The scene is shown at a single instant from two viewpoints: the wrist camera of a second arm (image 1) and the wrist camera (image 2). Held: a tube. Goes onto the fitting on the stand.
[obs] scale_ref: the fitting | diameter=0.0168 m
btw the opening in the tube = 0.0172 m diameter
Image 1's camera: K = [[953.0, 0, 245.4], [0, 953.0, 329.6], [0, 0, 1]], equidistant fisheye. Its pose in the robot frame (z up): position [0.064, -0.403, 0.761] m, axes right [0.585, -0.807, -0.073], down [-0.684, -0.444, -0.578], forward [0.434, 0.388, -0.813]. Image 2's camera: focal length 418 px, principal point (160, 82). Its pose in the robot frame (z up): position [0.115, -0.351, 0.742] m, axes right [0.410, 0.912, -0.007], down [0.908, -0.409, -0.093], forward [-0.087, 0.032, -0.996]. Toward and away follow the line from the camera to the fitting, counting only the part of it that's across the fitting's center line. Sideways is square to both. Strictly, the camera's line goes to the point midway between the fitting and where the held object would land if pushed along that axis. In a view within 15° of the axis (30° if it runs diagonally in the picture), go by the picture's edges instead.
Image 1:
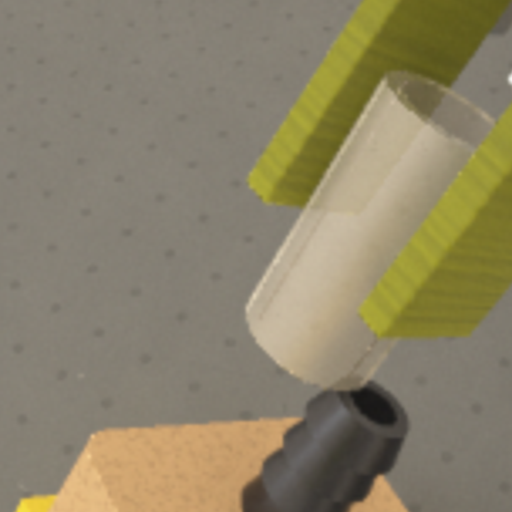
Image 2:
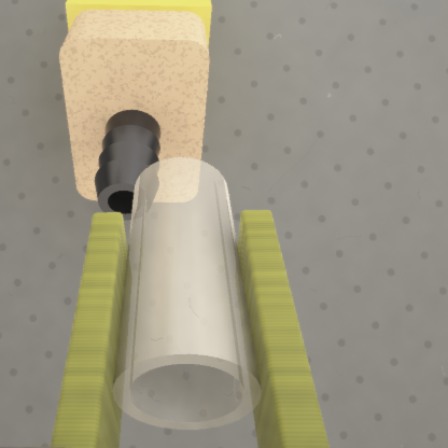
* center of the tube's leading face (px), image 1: (309, 339)
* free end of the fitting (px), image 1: (373, 406)
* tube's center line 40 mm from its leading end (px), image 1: (448, 128)
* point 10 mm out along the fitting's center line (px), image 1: (411, 359)
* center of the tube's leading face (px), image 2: (180, 192)
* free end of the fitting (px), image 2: (124, 202)
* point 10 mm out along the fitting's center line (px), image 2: (120, 237)
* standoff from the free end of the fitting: 0.7 mm
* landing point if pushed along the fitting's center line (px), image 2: (180, 190)
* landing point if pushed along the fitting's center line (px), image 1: (307, 343)
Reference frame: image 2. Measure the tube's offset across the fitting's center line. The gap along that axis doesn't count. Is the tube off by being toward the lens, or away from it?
Toward the lens, 5.0 mm.
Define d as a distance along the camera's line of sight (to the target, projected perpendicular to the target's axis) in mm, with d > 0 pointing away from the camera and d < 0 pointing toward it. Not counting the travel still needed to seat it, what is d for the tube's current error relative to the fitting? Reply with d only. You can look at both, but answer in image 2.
-5.0
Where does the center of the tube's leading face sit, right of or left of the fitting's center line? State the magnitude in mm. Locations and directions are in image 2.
right, 13.4 mm
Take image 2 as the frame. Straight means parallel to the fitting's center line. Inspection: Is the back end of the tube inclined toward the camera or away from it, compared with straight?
The back end is inclined 3.1° toward the camera.
